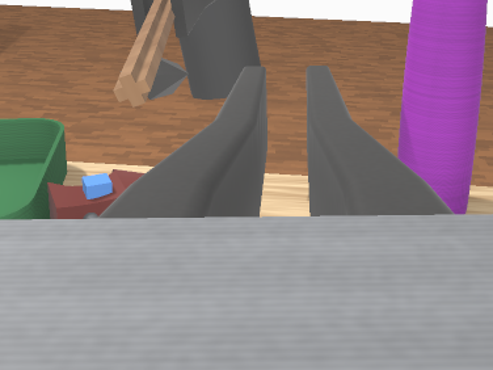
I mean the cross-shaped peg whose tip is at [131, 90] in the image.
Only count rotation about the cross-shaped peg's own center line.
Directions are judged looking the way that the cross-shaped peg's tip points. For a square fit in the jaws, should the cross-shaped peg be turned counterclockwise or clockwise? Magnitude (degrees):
counterclockwise, 16°

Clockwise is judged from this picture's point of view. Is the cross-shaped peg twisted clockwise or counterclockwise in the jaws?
counterclockwise
